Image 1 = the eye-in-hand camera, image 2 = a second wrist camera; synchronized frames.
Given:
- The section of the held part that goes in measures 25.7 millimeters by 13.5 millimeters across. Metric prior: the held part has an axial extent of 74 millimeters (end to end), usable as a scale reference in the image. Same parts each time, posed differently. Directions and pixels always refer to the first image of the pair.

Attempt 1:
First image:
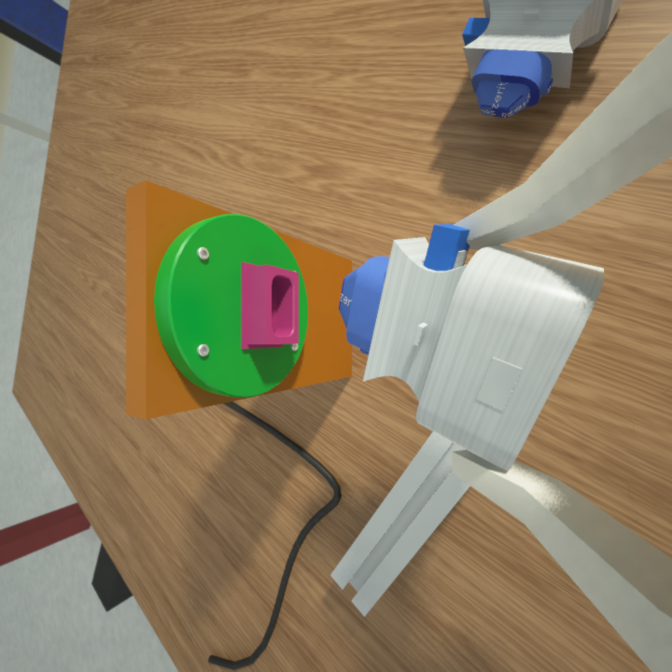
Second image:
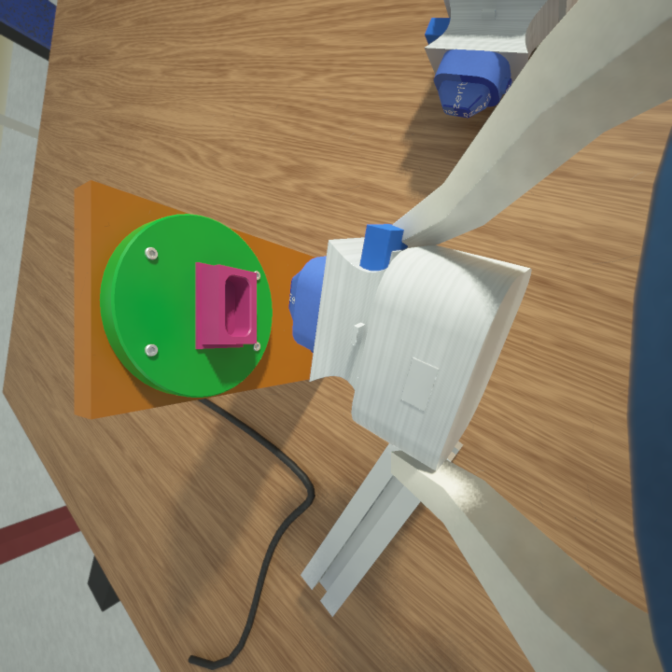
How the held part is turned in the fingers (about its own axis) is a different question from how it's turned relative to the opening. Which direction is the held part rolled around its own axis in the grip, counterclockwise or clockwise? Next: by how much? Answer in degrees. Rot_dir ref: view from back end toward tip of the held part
counterclockwise, 16 deg

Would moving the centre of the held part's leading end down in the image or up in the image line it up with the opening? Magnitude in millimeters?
down, 4 mm

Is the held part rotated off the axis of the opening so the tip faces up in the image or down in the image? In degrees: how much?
up, 21 deg

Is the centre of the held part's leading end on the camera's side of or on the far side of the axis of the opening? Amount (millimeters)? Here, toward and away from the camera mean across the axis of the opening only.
far side, 3 mm
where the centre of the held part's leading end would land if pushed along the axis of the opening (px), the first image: (286, 297)
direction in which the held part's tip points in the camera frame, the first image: [-0.79, -0.37, 0.50]
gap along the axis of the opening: 31 mm

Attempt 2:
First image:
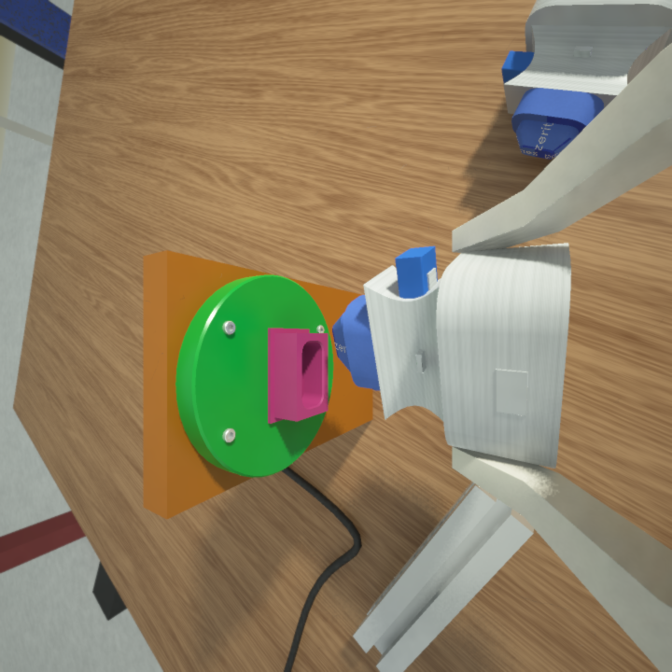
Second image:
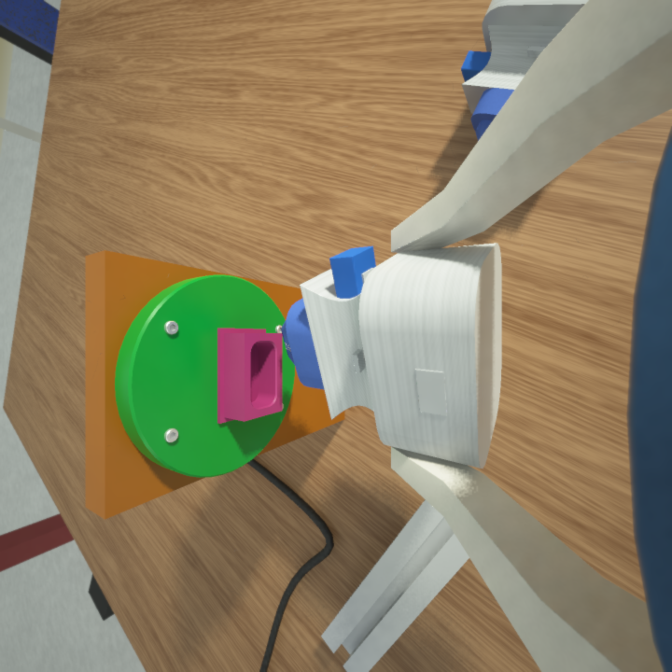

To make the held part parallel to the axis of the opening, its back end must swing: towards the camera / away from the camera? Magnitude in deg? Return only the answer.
0 deg

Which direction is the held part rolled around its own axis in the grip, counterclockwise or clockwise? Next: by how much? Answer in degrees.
counterclockwise, 25 deg

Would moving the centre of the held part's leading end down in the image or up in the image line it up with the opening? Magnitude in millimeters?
down, 14 mm

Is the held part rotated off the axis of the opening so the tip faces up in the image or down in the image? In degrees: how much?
up, 3 deg

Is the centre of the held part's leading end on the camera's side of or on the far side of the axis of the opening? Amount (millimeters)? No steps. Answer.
far side, 5 mm
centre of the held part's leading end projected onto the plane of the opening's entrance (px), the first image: (321, 339)
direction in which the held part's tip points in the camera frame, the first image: [-0.84, -0.05, 0.54]
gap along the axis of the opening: 9 mm

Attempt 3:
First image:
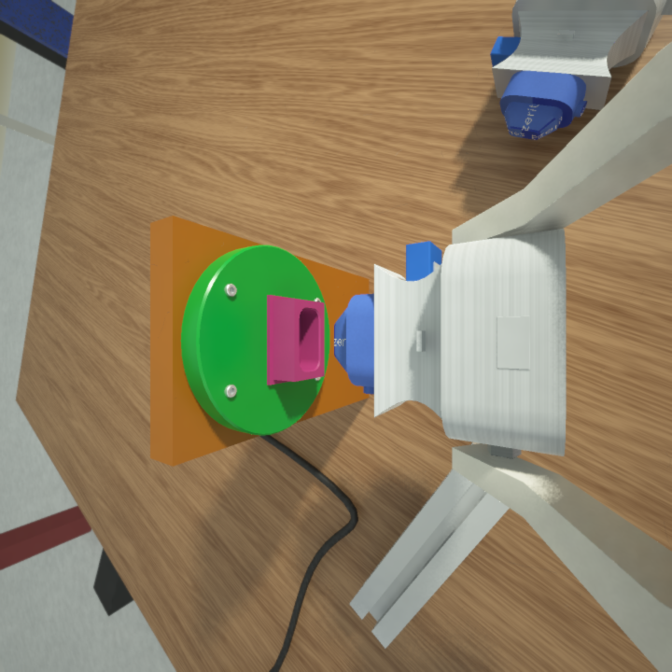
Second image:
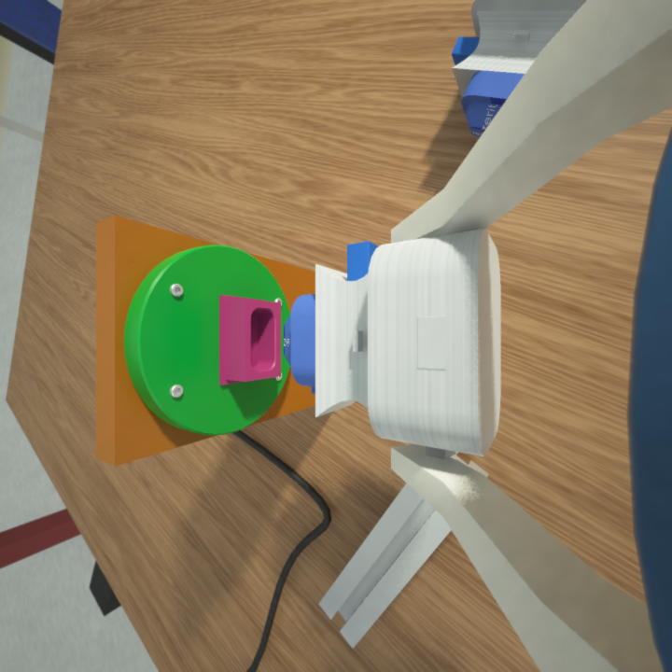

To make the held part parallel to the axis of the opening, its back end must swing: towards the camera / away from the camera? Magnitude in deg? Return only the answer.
0 deg

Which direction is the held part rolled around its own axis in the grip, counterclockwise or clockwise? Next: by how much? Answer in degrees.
0 deg

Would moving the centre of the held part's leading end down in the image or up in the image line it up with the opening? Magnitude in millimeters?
0 mm

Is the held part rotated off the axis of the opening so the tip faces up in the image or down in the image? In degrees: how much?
0 deg

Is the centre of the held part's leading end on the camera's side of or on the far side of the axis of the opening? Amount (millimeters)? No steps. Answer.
0 mm
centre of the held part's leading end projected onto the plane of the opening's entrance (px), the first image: (310, 339)
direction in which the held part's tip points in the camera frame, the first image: [-0.85, 0.00, 0.53]
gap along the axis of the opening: 15 mm
